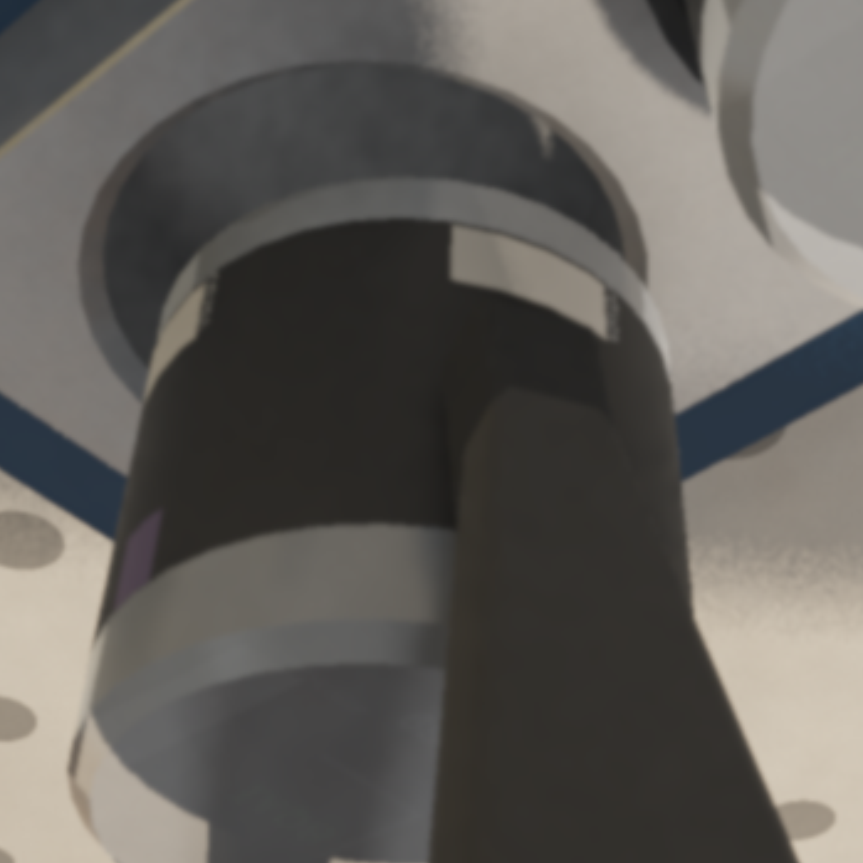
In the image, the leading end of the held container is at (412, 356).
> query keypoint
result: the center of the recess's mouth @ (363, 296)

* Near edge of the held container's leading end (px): (416, 180)
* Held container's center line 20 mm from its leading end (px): (403, 526)
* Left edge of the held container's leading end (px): (183, 347)
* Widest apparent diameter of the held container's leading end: 461 px
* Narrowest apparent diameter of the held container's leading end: 320 px
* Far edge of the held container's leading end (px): (409, 502)
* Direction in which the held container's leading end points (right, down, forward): [0.04, -0.68, 0.73]
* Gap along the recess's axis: 4.1 mm
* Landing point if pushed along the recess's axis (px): (412, 326)
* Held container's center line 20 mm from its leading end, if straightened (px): (414, 522)

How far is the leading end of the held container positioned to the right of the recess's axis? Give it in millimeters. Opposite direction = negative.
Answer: +4.6

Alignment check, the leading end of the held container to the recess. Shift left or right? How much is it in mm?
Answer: 4.6 mm left

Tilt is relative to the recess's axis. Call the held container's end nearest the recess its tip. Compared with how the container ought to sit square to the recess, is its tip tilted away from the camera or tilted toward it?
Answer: Toward it

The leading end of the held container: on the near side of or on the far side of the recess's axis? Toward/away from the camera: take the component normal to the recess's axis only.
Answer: Far side

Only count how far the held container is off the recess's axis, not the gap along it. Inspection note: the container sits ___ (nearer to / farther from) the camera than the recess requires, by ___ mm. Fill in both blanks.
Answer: Farther from, 3.8 mm
